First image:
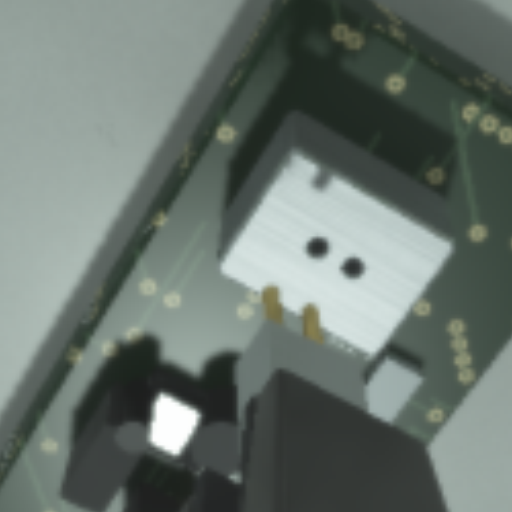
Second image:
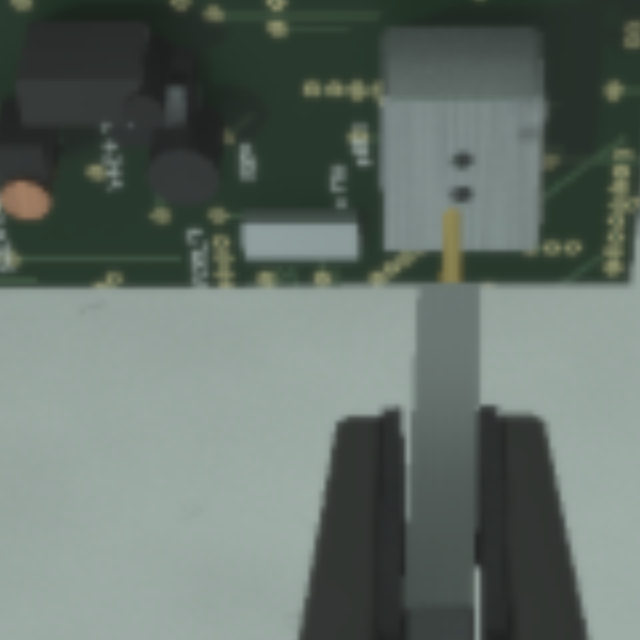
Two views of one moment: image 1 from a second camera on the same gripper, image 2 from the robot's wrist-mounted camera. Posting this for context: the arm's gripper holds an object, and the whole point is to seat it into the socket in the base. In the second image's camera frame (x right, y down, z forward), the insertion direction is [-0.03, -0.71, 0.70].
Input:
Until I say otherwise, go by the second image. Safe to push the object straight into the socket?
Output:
No. Tilt the object's rear end 2.3° to the right and 5.6° nearer to the camera, pivoting on its tip. Shift the object 1 mm to the right and 4 mm further from the camera. Then slide it straight in.
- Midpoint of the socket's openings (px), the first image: (335, 258)
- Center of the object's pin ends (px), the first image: (290, 301)
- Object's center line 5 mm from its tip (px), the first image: (294, 336)
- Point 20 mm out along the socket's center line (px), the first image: (342, 374)
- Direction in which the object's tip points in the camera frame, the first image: [-0.07, -0.60, 0.79]
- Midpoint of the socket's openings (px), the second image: (462, 179)
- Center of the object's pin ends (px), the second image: (452, 231)
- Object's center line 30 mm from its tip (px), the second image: (441, 564)
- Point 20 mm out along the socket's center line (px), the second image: (467, 354)
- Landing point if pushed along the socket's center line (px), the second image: (451, 142)
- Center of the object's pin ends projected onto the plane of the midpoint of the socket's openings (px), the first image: (290, 245)
